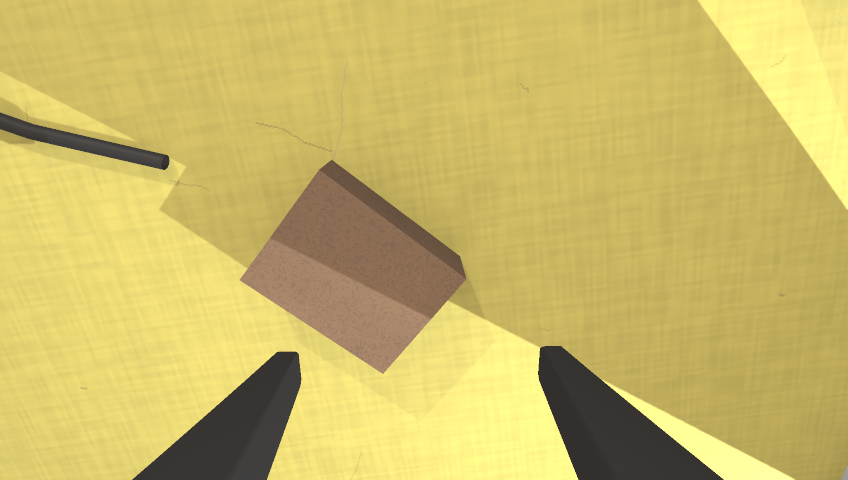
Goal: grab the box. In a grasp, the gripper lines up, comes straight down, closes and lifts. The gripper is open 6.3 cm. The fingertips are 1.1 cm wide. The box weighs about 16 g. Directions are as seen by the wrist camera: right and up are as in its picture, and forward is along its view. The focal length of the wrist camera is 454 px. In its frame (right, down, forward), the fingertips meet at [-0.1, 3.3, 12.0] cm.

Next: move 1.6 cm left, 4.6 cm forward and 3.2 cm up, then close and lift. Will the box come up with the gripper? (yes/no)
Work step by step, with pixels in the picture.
Open fingertips: [289, 242] and [462, 239]
Their height above the table: 0.7 cm
Way in: a finger hits the box at [274, 244].
Answer: no

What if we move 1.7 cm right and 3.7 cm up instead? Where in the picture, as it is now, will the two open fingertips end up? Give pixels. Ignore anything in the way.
[365, 225] and [603, 221]

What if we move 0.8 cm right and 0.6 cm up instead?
[330, 344] and [569, 339]

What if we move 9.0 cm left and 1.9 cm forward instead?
[22, 349] and [230, 344]

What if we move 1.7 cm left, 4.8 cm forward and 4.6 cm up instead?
[290, 204] and [461, 202]

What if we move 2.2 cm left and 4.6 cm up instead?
[216, 190] and [456, 186]

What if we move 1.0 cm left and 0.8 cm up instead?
[263, 337] and [502, 332]
